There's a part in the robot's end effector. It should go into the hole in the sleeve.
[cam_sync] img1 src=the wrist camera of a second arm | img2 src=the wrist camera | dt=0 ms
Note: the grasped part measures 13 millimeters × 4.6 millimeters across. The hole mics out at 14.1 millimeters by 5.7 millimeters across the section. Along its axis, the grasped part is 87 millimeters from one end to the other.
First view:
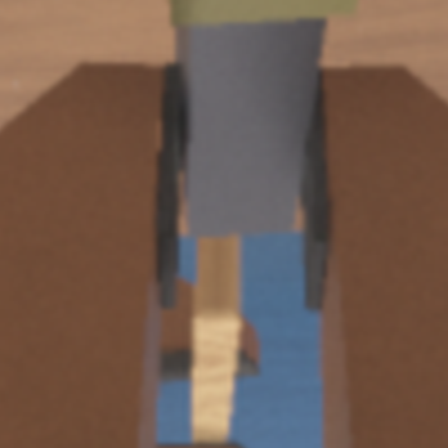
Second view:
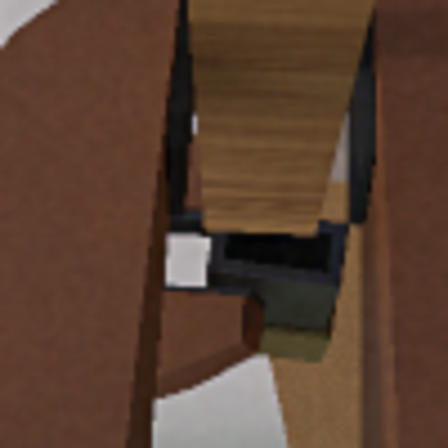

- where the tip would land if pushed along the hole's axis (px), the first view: [223, 178]

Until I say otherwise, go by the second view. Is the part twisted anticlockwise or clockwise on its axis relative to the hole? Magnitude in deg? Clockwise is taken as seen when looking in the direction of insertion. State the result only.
6.0 deg anticlockwise

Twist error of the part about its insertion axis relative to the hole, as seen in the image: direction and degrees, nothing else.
counterclockwise 6.0°
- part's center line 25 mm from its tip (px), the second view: [265, 166]
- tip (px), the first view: [218, 263]
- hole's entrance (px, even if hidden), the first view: [231, 153]

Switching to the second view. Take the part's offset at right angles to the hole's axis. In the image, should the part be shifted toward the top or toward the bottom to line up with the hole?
Toward the top

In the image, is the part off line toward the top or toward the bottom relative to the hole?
Toward the bottom
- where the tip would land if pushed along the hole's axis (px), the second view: [257, 250]
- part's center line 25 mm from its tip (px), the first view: [214, 335]
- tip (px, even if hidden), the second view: [260, 216]
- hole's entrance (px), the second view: [278, 246]
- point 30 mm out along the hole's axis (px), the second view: [286, 197]
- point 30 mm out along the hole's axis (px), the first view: [223, 265]

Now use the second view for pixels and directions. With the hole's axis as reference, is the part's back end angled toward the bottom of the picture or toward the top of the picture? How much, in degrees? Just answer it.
0.0 deg
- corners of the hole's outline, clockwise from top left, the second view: [229, 219], [333, 234], [328, 272], [222, 258]
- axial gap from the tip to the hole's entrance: 22.4 mm
